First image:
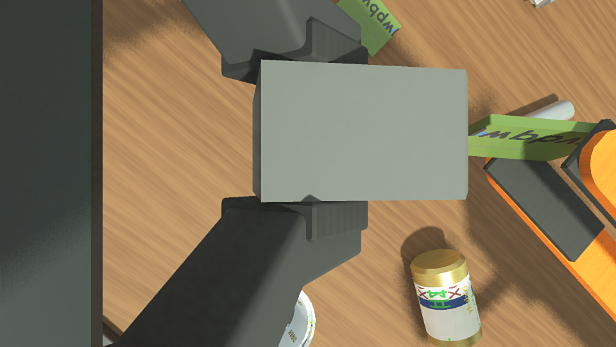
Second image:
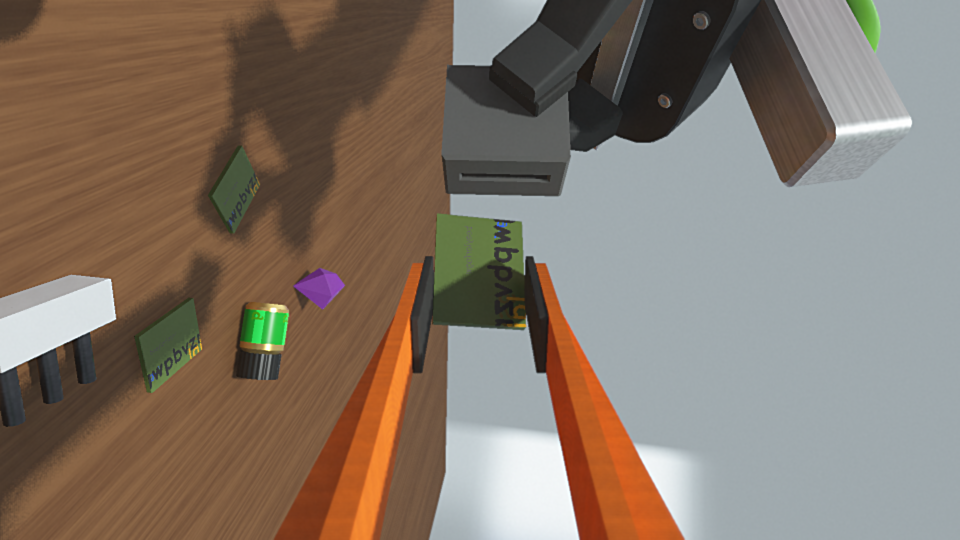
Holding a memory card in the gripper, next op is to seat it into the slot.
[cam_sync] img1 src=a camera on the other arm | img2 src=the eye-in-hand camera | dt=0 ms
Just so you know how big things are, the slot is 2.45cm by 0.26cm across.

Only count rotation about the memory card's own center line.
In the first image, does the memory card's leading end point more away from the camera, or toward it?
toward

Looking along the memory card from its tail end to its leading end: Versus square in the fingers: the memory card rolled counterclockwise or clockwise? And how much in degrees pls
clockwise, 10.1 degrees

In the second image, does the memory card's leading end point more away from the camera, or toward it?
away
